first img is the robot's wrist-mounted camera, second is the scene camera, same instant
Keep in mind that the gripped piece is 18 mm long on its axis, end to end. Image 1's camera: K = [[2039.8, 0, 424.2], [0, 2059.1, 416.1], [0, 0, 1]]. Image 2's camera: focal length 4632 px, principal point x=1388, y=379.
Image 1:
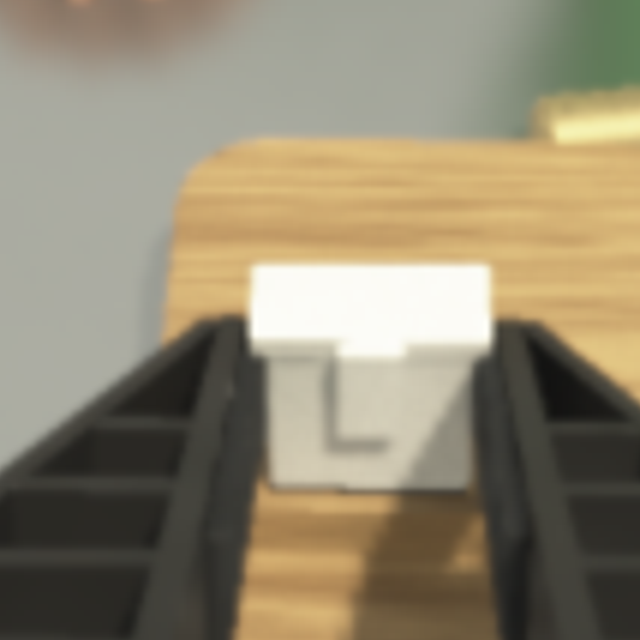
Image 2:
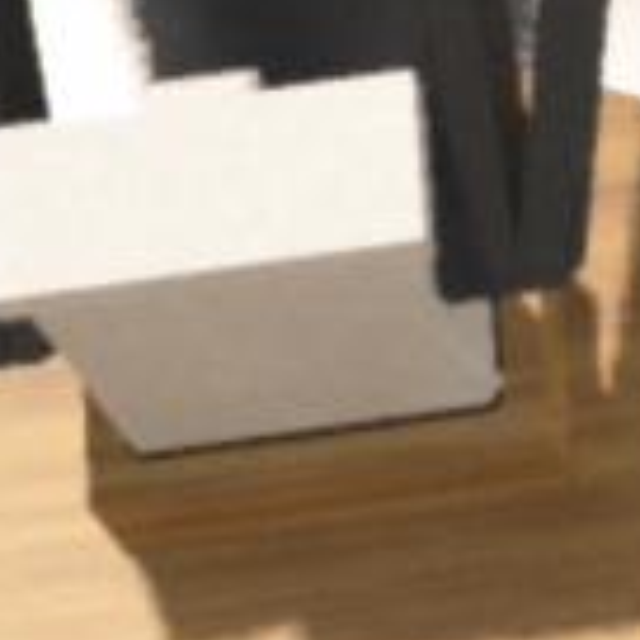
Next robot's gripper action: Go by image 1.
It's lined up and straight, so guide it straight in.
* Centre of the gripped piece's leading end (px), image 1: x=369, y=456
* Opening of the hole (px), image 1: x=369, y=457
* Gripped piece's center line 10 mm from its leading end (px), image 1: x=370, y=373
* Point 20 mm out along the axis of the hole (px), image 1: x=370, y=284
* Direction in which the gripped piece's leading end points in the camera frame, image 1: [-0.03, 0.63, 0.78]
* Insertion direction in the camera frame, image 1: [-0.03, 0.63, 0.78]
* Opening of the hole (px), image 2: x=312, y=358
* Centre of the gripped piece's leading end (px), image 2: x=311, y=357
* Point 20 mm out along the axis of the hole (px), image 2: x=186, y=164
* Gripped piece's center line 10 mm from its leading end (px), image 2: x=251, y=265
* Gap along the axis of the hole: 0.1 mm
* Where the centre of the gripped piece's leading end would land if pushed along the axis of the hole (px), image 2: x=312, y=358
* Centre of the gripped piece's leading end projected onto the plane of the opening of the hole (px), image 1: x=369, y=457
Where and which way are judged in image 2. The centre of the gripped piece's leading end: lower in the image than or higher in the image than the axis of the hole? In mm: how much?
0.0 mm
